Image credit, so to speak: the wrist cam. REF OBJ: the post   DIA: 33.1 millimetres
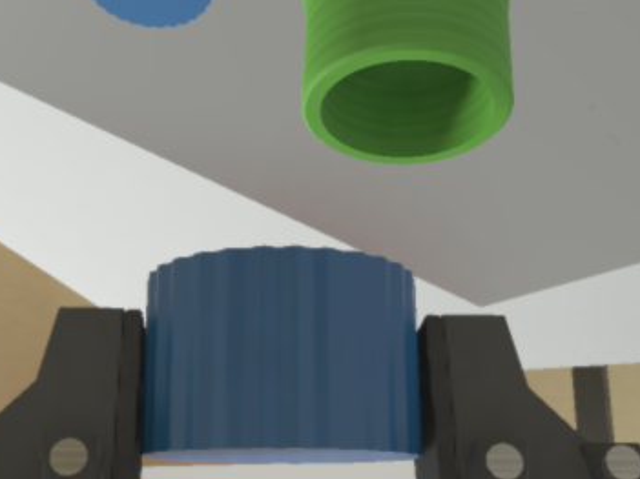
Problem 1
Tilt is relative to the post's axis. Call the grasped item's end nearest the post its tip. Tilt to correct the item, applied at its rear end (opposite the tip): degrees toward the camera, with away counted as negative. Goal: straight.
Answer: 9°

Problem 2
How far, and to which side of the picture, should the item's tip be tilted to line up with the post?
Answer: 3° to the right

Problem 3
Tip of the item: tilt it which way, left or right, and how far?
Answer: 3° to the right

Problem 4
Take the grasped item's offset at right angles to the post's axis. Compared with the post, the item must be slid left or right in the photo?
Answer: Right

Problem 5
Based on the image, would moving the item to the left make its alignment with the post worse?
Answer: Yes

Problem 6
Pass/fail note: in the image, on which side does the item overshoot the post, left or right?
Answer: Left
